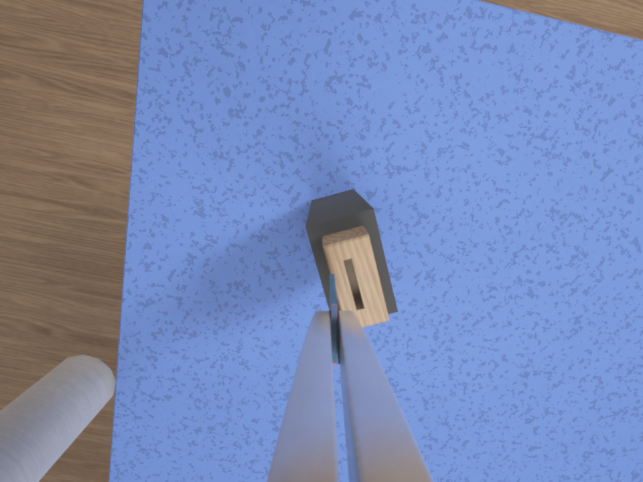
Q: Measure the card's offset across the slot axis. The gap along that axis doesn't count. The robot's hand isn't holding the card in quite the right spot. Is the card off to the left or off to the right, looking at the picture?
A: It's off to the left.
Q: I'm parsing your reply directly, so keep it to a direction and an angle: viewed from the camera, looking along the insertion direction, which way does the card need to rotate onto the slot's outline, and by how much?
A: counterclockwise 15°
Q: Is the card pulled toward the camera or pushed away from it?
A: pushed
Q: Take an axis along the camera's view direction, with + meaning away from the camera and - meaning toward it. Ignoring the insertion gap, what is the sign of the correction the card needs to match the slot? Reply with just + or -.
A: -
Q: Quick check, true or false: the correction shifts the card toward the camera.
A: True
